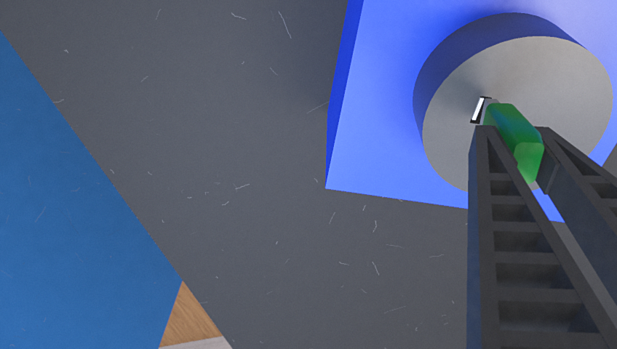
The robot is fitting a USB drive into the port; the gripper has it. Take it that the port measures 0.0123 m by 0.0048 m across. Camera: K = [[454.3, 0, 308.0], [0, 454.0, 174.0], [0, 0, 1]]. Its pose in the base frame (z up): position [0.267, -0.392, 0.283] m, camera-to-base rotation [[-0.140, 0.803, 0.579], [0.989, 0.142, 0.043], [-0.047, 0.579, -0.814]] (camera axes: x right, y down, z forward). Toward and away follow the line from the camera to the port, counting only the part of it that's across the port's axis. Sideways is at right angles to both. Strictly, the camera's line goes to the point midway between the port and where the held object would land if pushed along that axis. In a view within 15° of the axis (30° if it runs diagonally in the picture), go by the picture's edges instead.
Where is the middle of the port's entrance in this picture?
(480, 110)
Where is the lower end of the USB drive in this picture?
(487, 113)
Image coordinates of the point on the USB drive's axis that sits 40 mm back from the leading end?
(521, 158)
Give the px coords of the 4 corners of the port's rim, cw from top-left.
(480, 95), (492, 97), (480, 124), (469, 122)
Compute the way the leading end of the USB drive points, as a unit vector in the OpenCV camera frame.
[0.09, -0.47, 0.88]
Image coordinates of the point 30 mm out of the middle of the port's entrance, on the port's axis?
(503, 150)
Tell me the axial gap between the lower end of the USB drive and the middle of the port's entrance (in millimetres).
6 mm
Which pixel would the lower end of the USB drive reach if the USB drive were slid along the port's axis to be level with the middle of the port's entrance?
(483, 106)
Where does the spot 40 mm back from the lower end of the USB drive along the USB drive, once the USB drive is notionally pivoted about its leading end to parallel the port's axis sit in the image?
(522, 173)
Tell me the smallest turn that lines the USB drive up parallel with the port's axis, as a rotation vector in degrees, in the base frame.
[-3, 7, 0]
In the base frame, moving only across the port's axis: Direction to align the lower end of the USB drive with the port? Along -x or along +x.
+x
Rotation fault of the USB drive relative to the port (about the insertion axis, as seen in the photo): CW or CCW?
CCW
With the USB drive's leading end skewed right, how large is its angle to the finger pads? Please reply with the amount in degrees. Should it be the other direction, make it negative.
3
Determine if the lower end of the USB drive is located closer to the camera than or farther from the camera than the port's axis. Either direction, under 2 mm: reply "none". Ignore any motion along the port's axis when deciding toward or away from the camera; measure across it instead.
none
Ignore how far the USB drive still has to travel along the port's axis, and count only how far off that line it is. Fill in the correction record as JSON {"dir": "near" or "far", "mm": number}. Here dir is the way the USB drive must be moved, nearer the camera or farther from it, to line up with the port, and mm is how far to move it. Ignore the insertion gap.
{"dir": "far", "mm": 1}
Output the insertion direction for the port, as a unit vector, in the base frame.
[0.00, 0.00, -1.00]
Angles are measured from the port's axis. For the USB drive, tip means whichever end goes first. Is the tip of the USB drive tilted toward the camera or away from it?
away
